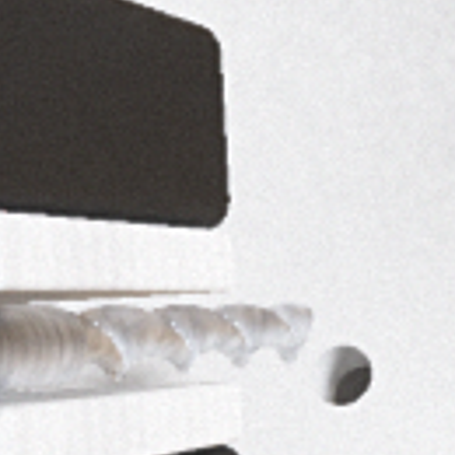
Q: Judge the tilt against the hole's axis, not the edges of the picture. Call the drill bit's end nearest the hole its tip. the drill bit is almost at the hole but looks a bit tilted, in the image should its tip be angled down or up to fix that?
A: its tip should be angled down.
